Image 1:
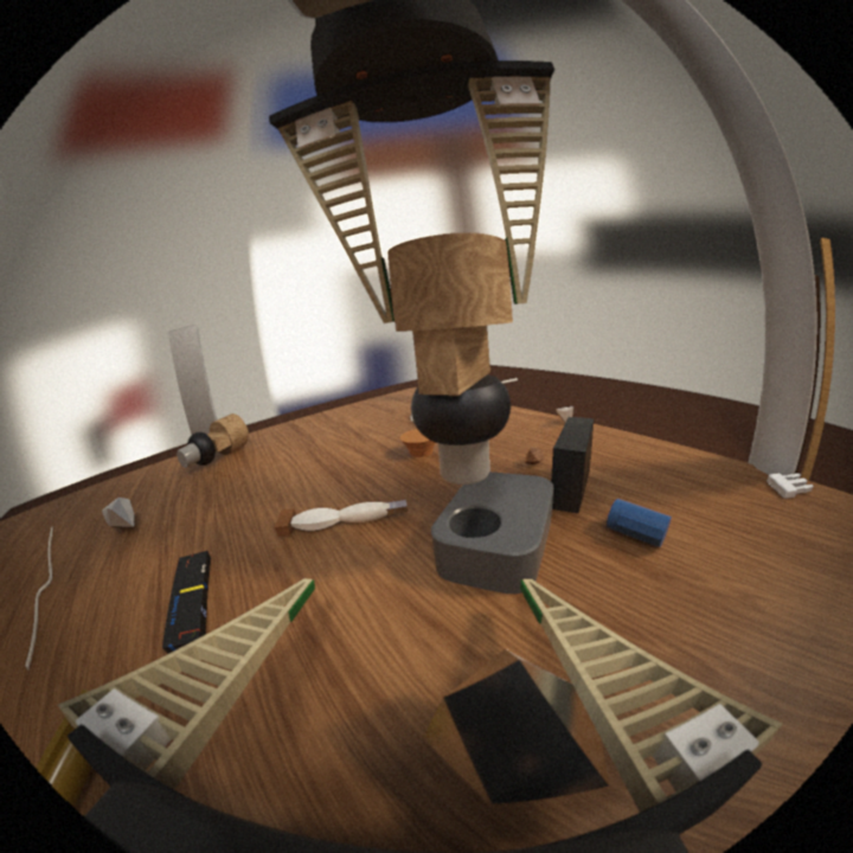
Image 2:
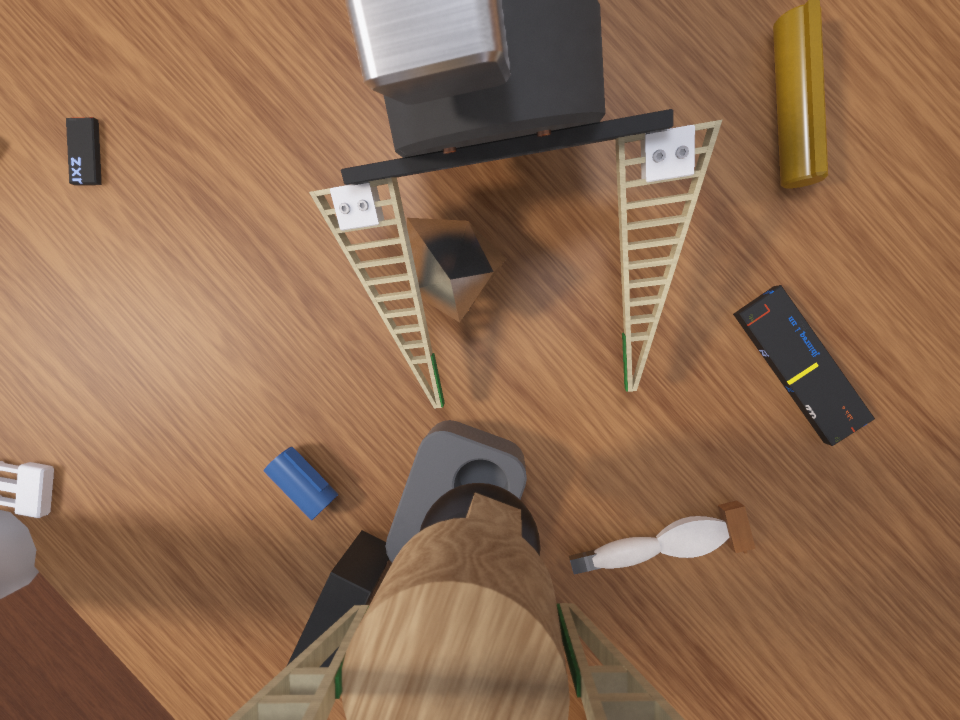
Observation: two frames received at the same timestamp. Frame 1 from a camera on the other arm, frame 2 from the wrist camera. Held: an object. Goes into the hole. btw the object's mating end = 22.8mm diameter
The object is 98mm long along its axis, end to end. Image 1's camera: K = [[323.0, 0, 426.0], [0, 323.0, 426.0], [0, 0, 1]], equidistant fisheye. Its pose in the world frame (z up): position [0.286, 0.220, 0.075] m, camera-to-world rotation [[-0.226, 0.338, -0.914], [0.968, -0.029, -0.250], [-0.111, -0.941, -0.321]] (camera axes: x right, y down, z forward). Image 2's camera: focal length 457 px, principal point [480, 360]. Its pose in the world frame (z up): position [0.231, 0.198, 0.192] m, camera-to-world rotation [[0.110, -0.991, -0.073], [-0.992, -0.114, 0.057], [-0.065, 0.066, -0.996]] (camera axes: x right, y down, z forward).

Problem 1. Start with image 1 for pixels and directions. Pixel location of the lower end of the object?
[465, 472]
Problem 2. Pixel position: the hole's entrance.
[475, 520]
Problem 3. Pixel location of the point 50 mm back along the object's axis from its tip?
[457, 363]
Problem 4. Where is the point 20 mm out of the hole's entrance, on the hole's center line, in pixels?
[473, 486]
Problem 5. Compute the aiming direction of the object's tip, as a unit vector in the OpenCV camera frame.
[0.10, 0.94, 0.33]
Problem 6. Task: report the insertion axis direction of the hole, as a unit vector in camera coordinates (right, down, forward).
[0.11, 0.94, 0.32]
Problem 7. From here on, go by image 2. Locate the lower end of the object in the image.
[484, 510]
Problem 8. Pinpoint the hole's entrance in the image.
[480, 486]
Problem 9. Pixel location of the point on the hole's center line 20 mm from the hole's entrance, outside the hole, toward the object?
[477, 502]
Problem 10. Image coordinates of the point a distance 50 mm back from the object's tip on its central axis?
[474, 572]
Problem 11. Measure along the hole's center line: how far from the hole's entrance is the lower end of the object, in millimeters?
27.1 mm
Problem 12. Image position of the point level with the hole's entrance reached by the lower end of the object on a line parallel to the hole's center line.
[488, 487]
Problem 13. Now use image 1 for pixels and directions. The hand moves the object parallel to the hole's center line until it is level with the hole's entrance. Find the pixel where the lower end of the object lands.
[468, 520]
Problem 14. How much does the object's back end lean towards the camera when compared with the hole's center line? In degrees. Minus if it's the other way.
1
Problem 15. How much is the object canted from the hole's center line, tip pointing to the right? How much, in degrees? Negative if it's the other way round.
-1
